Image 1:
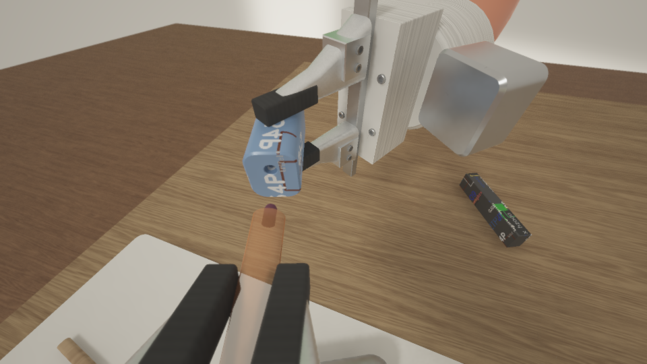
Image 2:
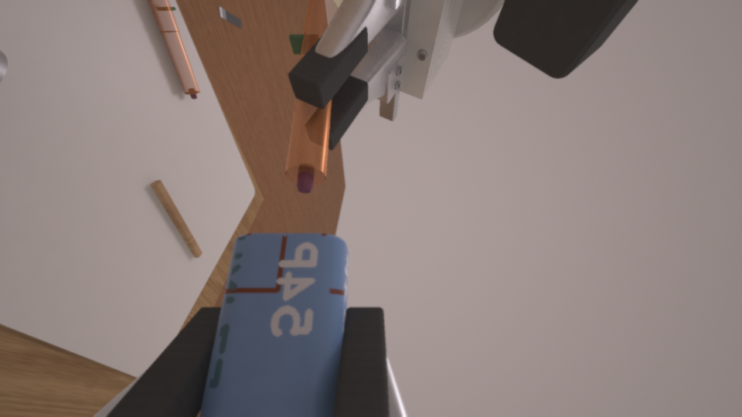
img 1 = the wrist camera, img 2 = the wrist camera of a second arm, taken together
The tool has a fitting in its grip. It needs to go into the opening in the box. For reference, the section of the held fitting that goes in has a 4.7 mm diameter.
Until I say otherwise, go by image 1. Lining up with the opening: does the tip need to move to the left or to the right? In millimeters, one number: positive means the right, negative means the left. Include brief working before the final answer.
Tip at [271, 206], opening at [270, 170]
Gap along the axis ≈ 15.8 mm
Pushed straight in, it lands at [276, 176]
Its miss has a component of 6.8 px to the right
Scale that way ≈ 2.44 px/mm
Offset = 6.8 / 2.44 = 2.8 mm
So: -2.8
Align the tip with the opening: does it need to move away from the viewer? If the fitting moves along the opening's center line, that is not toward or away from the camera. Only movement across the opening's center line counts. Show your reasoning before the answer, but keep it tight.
Image 1: tip at [271, 206], opening at [270, 170]
Image 2: tip at [304, 190], opening at [313, 245]
Let g be the gap along the axis, d the offset away from image 1's camera, and s the offset to the right in image 1
s ≈ 2.8 mm
In image 1 it looks 13.5 mm out along the axis: 0.73 g + 0.69 d - 0.01 s = 13.5
In image 2 it looks 15.5 mm out along the axis: 0.97 g - 0.12 d + 0.22 s = 15.5
Solving: g = 15.7 mm, d = 3.0 mm
So: no
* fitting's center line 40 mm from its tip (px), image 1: [250, 328]
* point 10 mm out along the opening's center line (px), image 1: [266, 188]
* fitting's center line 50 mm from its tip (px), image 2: [317, 67]
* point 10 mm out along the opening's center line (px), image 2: [316, 211]
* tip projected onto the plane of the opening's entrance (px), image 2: [298, 243]
